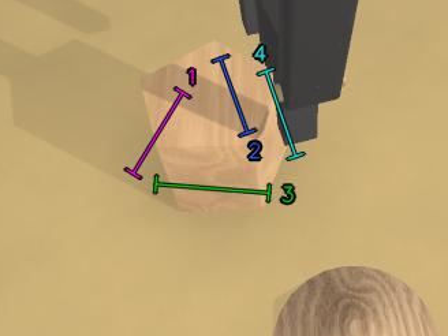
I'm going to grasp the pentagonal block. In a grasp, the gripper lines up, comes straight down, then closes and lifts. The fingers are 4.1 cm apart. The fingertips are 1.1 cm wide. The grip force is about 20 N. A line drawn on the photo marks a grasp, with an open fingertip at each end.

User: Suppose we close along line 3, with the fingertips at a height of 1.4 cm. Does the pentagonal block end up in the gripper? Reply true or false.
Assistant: true
